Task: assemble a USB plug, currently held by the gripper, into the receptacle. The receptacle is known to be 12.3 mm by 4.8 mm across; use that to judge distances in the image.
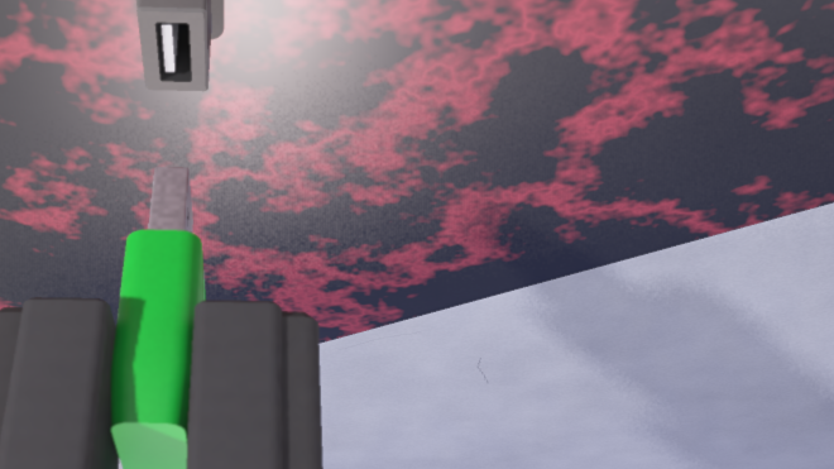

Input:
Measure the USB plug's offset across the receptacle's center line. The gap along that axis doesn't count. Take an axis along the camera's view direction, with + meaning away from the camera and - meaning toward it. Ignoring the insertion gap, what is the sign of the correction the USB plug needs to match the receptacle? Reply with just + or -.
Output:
-
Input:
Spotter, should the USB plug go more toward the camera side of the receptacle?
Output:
Yes
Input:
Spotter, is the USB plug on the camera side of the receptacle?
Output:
No
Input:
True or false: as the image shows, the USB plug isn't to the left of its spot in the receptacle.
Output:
True
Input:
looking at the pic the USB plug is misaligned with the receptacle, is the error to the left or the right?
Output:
to the right
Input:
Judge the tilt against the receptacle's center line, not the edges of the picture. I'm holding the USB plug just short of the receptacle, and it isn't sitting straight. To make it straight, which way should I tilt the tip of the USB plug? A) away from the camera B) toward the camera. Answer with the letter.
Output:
B
